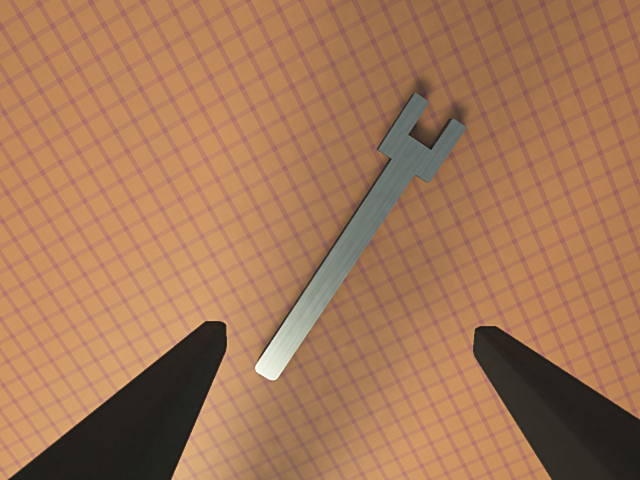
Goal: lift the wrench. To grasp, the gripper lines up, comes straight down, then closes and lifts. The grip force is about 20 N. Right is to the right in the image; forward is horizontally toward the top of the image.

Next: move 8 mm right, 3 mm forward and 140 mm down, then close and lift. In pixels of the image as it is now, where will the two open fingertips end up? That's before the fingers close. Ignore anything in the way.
(284, 240) and (417, 242)

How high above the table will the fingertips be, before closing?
13 mm

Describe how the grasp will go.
The fingers miss it, and close on air.

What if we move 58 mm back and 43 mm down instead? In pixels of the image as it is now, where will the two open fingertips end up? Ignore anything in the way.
(251, 414) and (435, 418)

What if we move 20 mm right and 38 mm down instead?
(292, 299) and (493, 302)

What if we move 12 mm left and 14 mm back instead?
(194, 373) and (436, 378)

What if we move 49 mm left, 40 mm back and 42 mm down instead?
(142, 378) and (329, 381)

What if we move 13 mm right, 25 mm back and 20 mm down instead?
(271, 372) and (484, 376)

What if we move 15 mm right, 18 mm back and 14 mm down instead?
(275, 364) and (497, 368)

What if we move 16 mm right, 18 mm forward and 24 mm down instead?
(279, 268) and (499, 272)
